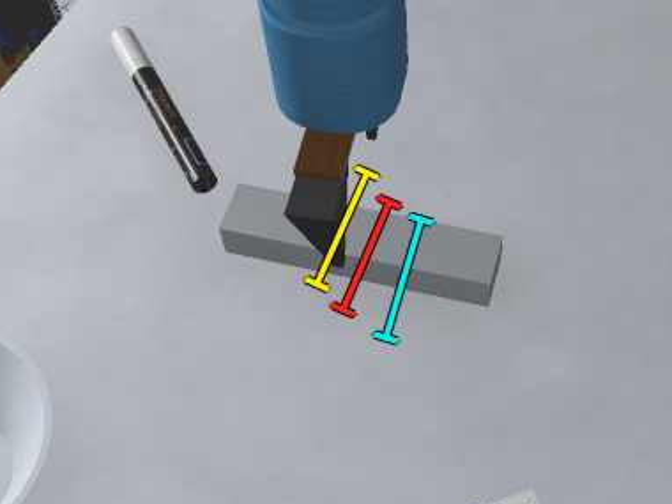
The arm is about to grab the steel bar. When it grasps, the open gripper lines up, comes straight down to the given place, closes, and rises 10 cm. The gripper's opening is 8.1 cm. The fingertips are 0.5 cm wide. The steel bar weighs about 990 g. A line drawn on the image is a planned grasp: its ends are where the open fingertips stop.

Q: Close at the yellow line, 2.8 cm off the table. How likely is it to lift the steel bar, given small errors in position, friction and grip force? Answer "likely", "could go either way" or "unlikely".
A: unlikely
